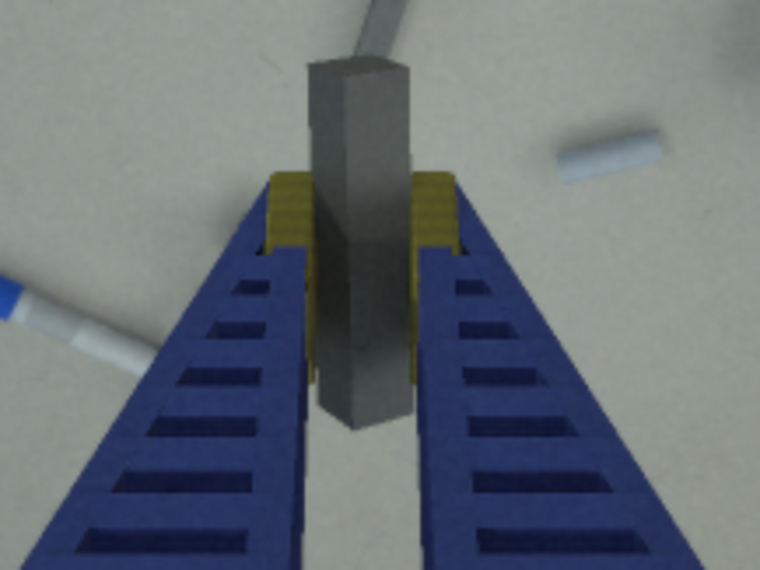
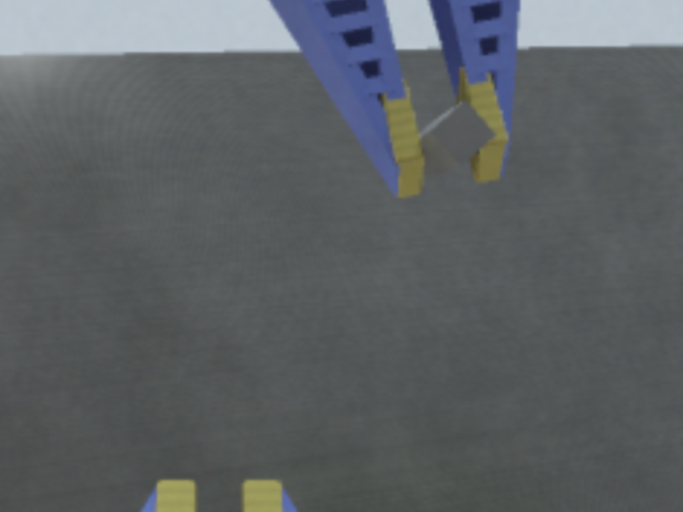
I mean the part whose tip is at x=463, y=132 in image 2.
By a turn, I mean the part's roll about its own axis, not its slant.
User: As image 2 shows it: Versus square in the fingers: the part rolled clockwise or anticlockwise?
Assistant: anticlockwise

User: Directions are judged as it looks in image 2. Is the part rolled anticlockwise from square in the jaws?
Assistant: yes
